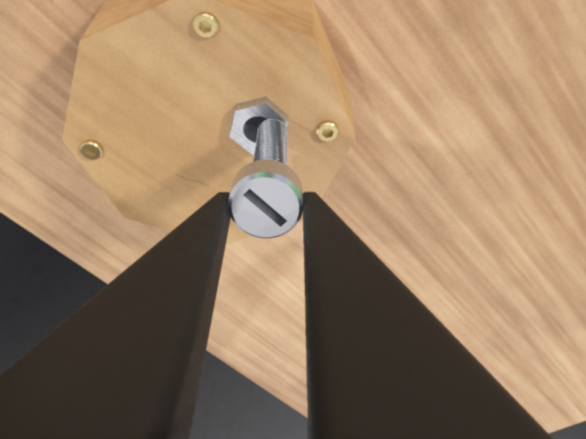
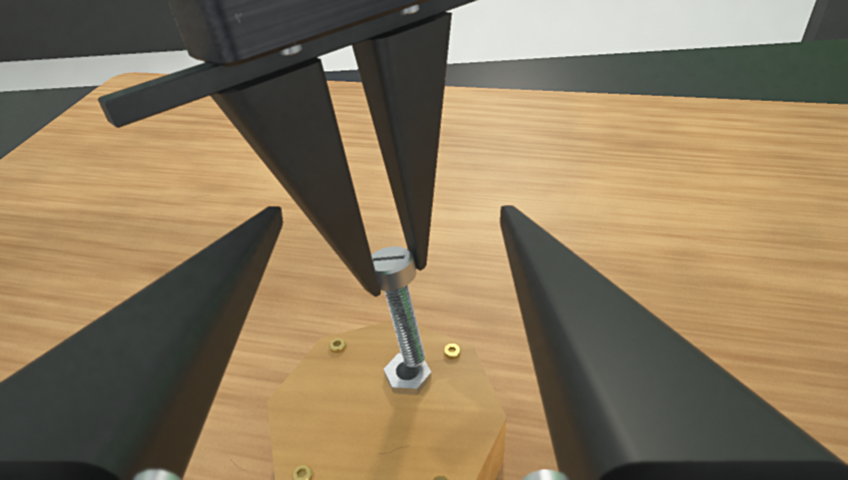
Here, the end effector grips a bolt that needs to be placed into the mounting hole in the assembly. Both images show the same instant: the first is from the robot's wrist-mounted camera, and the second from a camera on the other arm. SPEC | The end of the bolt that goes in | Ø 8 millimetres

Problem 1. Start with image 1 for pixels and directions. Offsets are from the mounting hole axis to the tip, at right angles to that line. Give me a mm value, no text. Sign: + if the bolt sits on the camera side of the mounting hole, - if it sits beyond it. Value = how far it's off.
1.0
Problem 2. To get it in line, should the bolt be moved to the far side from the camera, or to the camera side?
To the far side from the camera, 1.0 mm.
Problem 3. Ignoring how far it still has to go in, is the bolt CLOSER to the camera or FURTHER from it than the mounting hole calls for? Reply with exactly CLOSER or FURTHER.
CLOSER
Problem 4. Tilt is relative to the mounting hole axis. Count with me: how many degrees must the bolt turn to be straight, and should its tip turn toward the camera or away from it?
12 degrees, toward the camera.
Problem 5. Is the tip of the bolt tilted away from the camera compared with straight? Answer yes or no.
yes
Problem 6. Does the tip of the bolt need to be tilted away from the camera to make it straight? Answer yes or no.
no
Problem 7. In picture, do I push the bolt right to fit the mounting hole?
No
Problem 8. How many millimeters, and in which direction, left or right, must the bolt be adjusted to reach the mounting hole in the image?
3.8 mm, left
